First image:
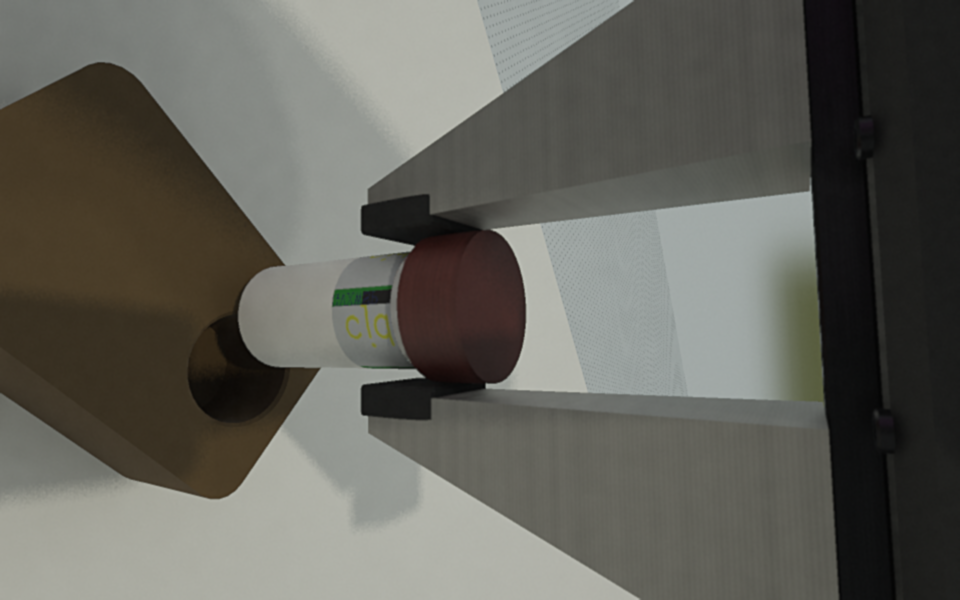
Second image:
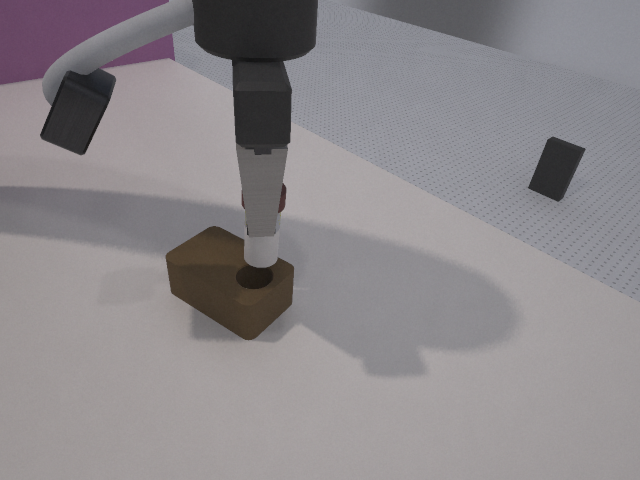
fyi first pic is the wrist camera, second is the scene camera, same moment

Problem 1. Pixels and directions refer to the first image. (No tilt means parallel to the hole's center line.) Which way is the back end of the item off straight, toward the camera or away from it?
Away from the camera, by 2°.
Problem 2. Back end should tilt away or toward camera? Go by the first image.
toward
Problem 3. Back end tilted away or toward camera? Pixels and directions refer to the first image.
away
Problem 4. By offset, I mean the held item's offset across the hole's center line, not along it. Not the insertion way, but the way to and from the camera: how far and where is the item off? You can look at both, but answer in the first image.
5 mm too far from the camera
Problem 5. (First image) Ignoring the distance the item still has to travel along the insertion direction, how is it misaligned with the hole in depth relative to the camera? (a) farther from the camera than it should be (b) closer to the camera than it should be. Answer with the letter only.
a
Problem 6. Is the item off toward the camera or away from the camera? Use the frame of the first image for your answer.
away from the camera
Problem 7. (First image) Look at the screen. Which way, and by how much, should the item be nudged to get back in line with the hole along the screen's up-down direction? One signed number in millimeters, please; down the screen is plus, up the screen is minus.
+13 mm
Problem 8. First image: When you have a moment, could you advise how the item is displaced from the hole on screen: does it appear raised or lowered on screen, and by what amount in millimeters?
Raised, 13 mm
